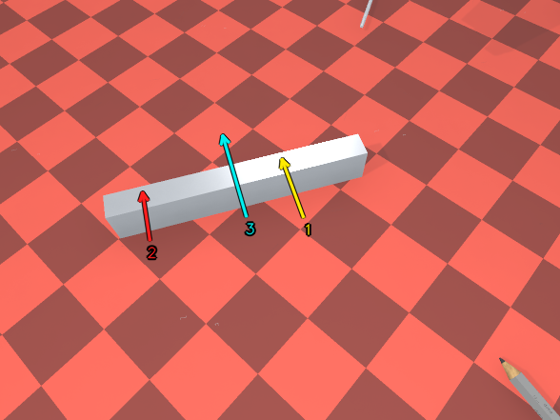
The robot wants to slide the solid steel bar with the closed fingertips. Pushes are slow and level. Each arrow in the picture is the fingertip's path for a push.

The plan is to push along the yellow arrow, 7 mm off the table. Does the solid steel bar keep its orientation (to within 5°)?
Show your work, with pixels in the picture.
The push goes from [303, 217] to [282, 159].
In the picture, it goes mostly up.
The center of mass is at [240, 185]. Projected to the push's height, it's at [241, 191].
The push's line passes right of the center of mass.
Pushing up, right of the center of mass, turns it counterclockwise.
Answer: No.
